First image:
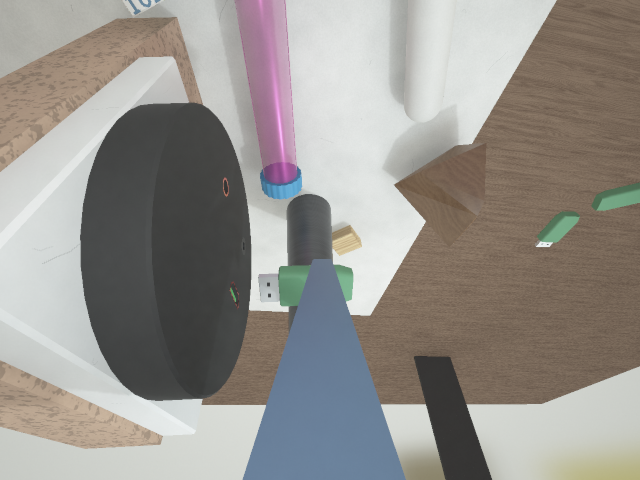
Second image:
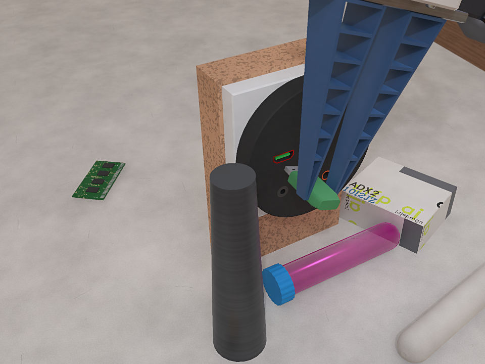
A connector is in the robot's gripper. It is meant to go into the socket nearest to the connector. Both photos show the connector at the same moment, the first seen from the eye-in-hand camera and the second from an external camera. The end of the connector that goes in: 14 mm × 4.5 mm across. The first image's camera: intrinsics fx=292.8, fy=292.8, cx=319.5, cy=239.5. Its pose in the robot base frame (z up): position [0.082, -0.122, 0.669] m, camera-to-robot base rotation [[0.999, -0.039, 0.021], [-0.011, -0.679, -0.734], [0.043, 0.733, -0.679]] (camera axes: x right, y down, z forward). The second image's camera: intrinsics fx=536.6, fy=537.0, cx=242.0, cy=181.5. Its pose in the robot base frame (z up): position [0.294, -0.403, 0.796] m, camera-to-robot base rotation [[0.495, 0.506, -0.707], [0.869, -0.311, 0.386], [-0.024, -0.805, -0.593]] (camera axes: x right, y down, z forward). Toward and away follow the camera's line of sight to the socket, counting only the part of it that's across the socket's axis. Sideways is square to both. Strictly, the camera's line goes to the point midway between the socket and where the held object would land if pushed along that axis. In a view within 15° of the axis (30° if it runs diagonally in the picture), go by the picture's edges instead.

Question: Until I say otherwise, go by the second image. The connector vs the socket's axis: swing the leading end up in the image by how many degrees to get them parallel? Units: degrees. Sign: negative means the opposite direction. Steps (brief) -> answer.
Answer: Leading end at [292, 168]
30 mm back along its center line: [318, 193]
If it were straight, that would be at [319, 192]
The difference has a component of 2.0 px down in the image
At about 1.62 px/mm, that's 2.0 / 1.62 = 1.2 mm
Its tail end leans asin(1.2 / 30) = 2° that way, so its leading end points up in the image
Answer: -2

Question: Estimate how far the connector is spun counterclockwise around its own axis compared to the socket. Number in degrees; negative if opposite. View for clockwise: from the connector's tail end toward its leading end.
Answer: -19

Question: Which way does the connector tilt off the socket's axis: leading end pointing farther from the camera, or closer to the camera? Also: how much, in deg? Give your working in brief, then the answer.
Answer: If it were straight, the connector would be seen about 48° from end-on
It's seen about 47° from end-on
Its tail end leans 48 - 47 = 1° closer to the camera, so its leading end points farther from the camera
Answer: 1° farther

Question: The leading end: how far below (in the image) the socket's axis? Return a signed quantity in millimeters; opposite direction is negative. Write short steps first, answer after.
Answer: Leading end at [292, 168], socket at [283, 157]
Gap along the axis ≈ 10.9 mm
Pushed straight in, it lands at [283, 161]
Its miss has a component of 2.9 px down in the image
Scale that way ≈ 1.5 px/mm
Offset = 2.9 / 1.5 = 1.9 mm
Answer: 1.9

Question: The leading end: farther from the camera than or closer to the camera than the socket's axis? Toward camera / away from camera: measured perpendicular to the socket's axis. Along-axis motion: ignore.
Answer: Farther
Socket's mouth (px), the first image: [235, 294]
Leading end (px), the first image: [260, 287]
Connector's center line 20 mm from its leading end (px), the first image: [303, 285]
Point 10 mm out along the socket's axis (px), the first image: [257, 293]
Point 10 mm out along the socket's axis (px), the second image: [292, 164]
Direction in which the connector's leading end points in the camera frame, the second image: [-0.46, -0.53, 0.71]
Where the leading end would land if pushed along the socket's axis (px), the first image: [236, 288]

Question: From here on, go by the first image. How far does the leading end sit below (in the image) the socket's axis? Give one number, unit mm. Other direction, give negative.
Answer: -2.7

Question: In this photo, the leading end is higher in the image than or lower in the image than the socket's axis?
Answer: Higher
